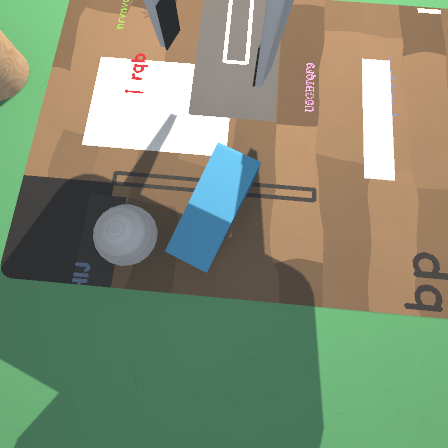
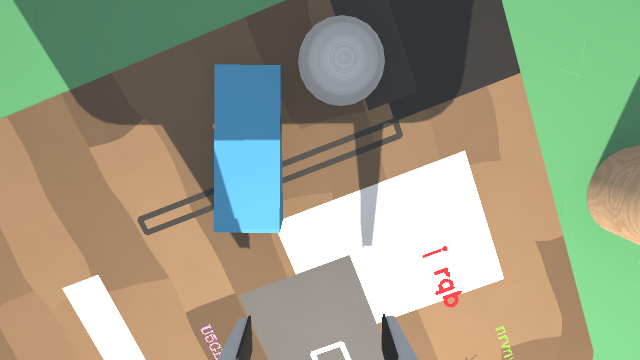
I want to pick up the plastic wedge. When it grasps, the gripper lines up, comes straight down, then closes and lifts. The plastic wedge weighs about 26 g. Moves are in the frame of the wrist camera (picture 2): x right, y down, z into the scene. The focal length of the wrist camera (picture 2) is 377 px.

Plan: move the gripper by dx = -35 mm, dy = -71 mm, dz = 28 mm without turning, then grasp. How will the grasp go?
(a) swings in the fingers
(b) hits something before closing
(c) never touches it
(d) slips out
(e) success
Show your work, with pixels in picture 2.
Open fingertips: (192, 168) and (303, 167)
Their height above the table: 7 mm
Way in: clear.
The fingers overlap it by 9 mm from their tips.
Width at the pads: 31 mm
Once gripped, the pads press on it head-on.
Weight: about 26 g
Center of mass: (249, 167), 0 mm horizontally from the middle of where it's gripped
The pads can hold that.
Answer: e

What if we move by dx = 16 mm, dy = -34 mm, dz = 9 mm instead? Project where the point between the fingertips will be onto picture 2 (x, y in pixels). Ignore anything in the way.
(353, 247)

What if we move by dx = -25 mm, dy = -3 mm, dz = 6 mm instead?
(259, 319)

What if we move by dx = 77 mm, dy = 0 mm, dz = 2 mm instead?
(497, 330)

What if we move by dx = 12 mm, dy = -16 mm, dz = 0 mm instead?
(345, 293)

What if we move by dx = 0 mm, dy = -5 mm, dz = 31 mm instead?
(317, 297)

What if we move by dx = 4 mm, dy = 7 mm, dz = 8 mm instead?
(325, 341)
